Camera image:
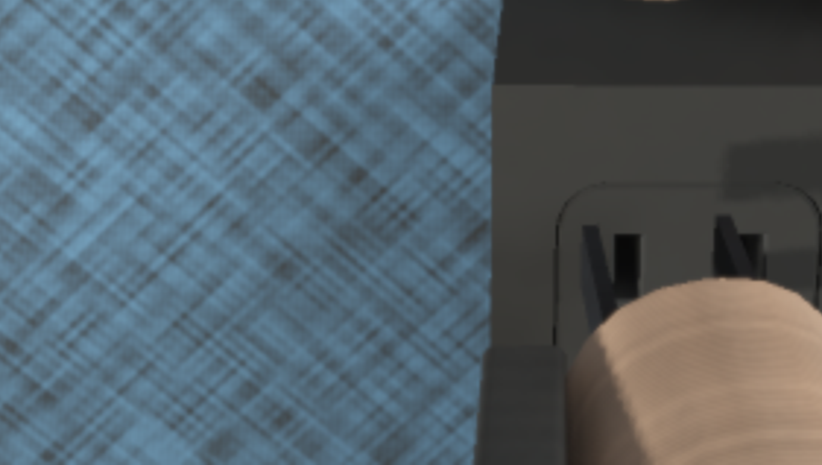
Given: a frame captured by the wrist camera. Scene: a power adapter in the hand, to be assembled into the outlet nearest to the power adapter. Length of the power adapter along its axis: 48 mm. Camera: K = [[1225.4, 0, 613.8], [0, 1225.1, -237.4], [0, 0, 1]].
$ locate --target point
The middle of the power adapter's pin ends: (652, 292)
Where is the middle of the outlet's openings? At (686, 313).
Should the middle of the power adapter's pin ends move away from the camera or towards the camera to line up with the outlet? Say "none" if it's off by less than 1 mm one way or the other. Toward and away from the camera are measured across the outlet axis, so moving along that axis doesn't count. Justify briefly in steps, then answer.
Tip at (652, 292), outlet at (686, 313)
Gap along the axis ≈ 9.0 mm
Pushed straight in, it lands at (646, 237)
Its miss has a component of 80.5 px towards the camera
Scale that way ≈ 8.59 px/mm
Offset = 80.5 / 8.59 = 9.4 mm
Answer: Away
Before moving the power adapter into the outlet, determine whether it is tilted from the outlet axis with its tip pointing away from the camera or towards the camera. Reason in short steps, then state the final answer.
Tip at (652, 292)
10 mm back along its center line: (674, 369)
If it were straight, that would be at (660, 364)
The difference has a component of 7.9 px away from the camera
At about 9.96 px/mm, that's 7.9 / 9.96 = 0.8 mm
Its back end leans asin(0.8 / 10) = 5° that way, so its tip points towards the camera
Answer: Towards
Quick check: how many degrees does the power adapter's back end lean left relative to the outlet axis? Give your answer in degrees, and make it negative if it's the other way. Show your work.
Tip at (652, 292)
10 mm back along its center line: (674, 369)
If it were straight, that would be at (660, 364)
The difference has a component of 12.6 px right
At about 11.39 px/mm, that's 12.6 / 11.39 = 1.1 mm
Its back end leans asin(1.1 / 10) = 6° that way, so its tip points left
Answer: -6
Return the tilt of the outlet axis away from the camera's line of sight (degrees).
36°
